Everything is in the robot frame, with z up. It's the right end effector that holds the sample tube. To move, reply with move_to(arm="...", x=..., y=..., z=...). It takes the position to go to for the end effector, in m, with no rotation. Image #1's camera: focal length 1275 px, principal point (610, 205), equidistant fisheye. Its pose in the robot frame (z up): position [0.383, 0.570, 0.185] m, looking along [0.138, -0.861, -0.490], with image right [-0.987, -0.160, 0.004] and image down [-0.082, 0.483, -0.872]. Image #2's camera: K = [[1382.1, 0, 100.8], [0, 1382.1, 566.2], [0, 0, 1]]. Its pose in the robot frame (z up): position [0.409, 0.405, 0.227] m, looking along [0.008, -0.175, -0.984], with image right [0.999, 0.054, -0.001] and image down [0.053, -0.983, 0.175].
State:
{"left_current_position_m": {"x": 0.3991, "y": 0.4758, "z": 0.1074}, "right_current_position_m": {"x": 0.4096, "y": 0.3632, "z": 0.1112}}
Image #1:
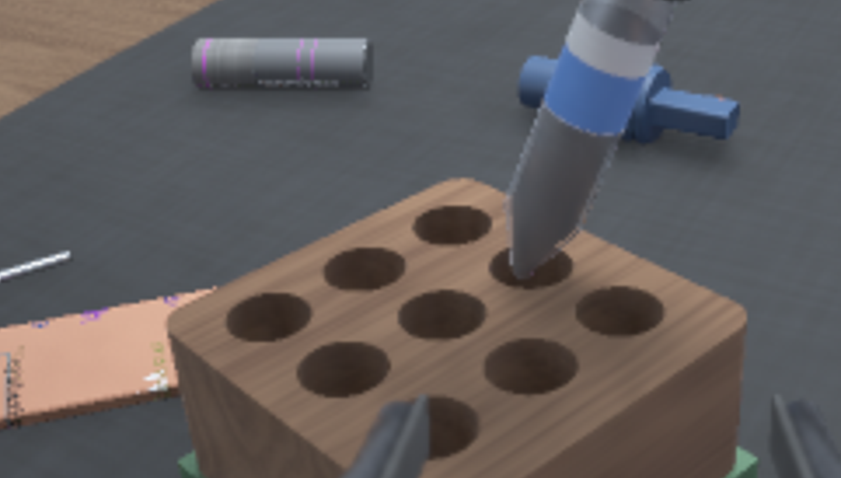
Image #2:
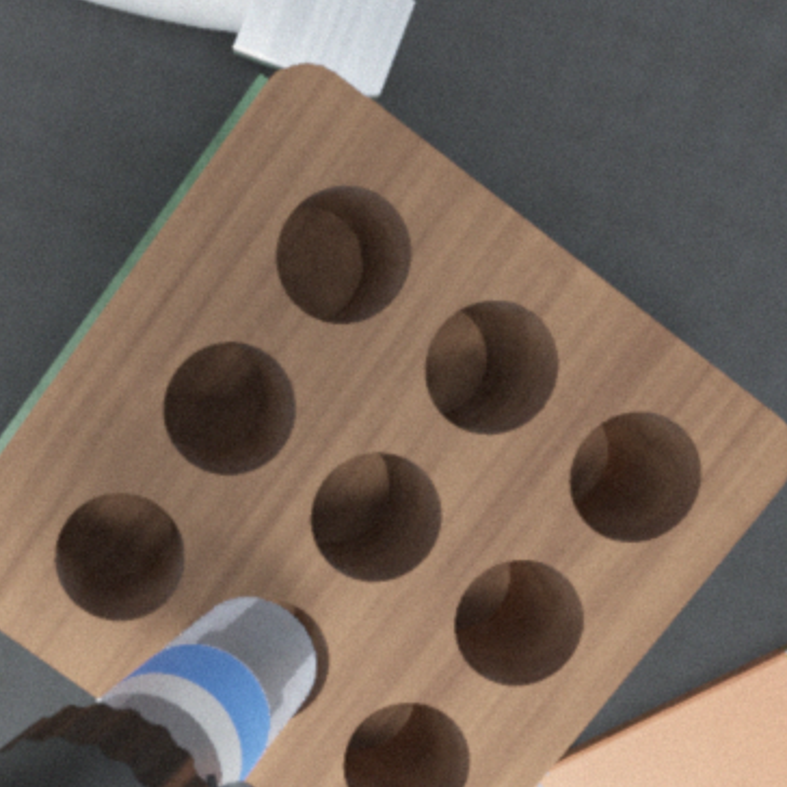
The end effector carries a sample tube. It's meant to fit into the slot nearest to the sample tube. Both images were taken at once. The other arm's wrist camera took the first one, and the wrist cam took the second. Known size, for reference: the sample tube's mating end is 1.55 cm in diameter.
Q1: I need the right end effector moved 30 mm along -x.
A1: move_to(arm="right", x=0.3796, y=0.3632, z=0.1112)
